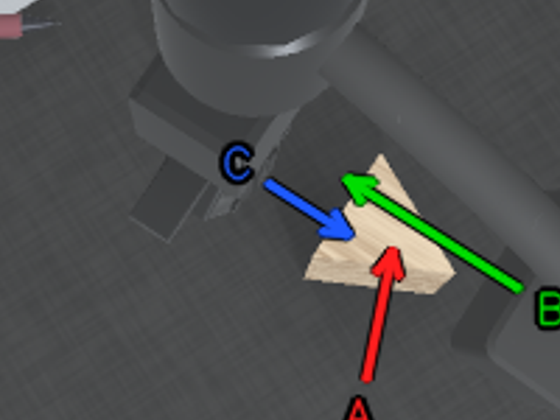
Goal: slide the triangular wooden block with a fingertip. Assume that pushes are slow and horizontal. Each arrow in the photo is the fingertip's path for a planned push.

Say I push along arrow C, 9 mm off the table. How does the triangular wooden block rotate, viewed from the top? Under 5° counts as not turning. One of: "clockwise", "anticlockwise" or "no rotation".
no rotation
